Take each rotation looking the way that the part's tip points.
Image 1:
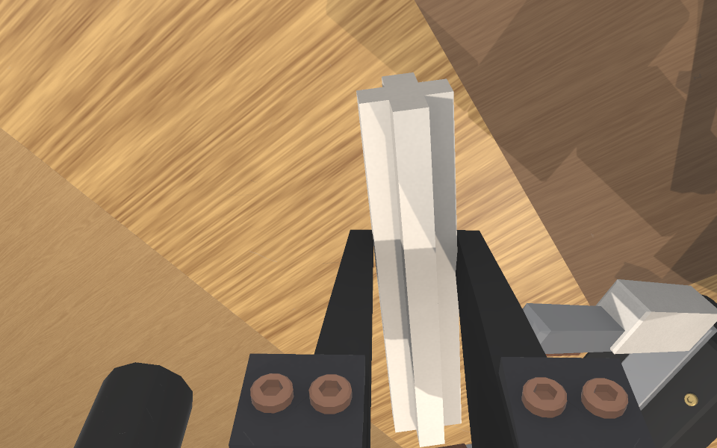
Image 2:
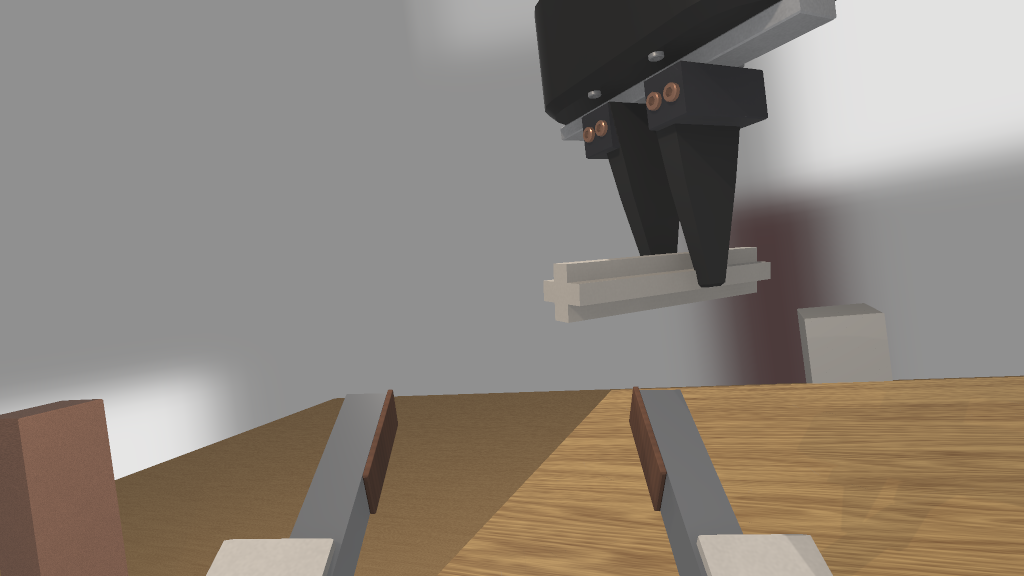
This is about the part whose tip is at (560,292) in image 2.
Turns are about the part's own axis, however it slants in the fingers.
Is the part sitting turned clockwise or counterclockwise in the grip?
counterclockwise
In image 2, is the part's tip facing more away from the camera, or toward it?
toward
